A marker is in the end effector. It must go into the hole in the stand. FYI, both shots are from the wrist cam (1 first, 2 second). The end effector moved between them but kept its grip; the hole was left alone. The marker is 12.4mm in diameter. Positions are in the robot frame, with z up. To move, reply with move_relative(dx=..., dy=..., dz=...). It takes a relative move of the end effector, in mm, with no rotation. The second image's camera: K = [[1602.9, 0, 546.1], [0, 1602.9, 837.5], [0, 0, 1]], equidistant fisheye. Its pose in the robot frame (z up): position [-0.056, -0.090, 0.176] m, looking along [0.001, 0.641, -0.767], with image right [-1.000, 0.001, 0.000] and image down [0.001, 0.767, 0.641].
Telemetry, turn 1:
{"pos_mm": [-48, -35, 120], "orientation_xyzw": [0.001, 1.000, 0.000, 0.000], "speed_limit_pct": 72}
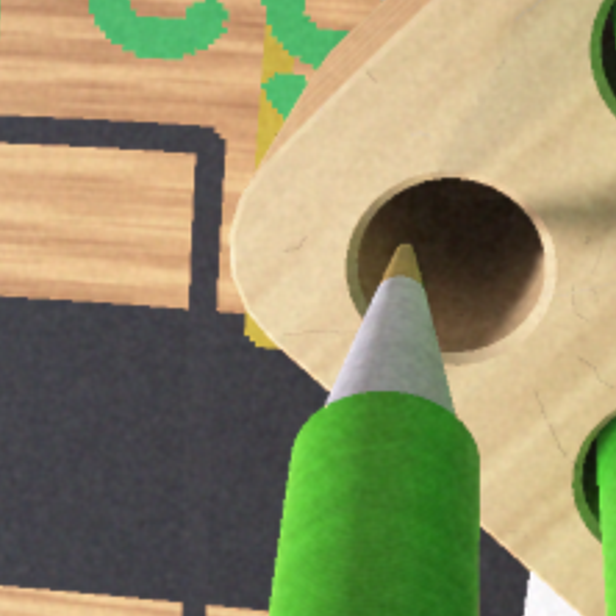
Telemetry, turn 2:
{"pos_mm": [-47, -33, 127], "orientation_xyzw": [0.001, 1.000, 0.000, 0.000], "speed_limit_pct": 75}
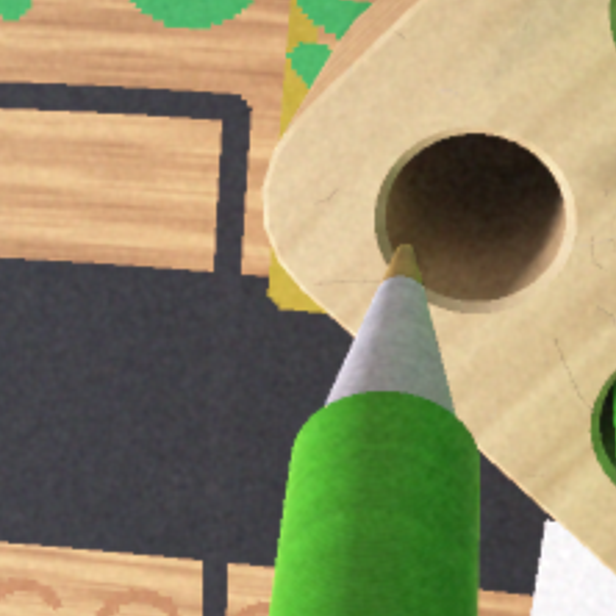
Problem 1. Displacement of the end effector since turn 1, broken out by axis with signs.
[1, 2, 7]
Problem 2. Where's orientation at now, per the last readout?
[0.001, 1.000, 0.000, 0.000]
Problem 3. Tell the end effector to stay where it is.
move_relative(dx=0, dy=0, dz=0)
